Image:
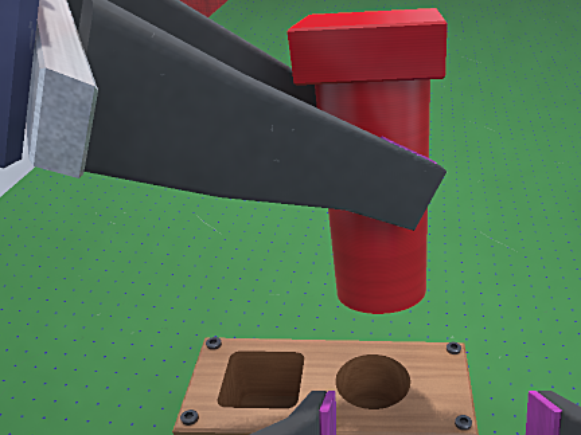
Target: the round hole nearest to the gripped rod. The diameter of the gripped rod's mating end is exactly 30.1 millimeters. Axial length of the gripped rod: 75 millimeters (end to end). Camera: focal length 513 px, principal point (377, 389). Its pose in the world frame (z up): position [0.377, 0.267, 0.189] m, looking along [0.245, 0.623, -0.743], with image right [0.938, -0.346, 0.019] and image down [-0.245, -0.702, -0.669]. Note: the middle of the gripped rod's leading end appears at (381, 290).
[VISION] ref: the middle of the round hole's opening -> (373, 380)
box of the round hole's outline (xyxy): [335, 354, 410, 409]
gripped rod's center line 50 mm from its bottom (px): (374, 128)
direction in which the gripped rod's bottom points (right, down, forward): [0.04, 0.76, 0.65]
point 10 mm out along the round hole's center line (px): (373, 363)
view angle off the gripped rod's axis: 61 degrees
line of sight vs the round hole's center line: 43 degrees
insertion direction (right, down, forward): [-0.02, 0.67, 0.74]
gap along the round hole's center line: 45.7 mm
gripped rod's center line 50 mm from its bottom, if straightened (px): (386, 137)
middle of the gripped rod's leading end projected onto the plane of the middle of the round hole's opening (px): (378, 382)

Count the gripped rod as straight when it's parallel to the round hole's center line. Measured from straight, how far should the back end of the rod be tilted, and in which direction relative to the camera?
8°, toward the camera

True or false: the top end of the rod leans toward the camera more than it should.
False

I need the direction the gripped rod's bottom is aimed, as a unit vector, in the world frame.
[0.01, -0.15, -0.99]

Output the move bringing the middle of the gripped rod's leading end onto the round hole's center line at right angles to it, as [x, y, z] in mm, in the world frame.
[-1.9, 1.5, 0.0]

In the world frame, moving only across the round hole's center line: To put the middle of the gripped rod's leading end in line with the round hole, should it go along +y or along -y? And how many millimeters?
+y, 1.5 mm

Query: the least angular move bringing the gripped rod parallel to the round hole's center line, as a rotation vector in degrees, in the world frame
[8, 1, 0]

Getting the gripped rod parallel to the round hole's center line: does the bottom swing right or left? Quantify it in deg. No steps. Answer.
left, 4 degrees
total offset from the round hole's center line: 2.4 mm
